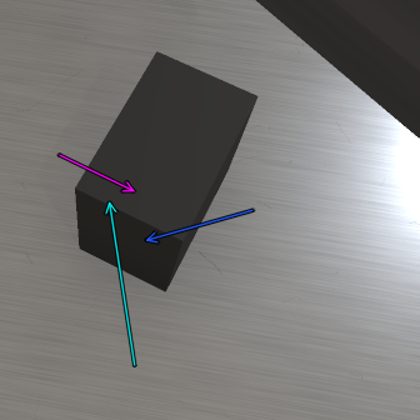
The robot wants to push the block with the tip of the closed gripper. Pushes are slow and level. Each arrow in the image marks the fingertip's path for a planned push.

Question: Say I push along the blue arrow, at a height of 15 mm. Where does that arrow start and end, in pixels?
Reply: From (252, 210) to (146, 240)

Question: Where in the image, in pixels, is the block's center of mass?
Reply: (161, 178)

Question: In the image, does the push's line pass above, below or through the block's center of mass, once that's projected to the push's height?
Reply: Below it

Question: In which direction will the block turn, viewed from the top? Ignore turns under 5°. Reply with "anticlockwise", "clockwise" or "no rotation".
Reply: clockwise
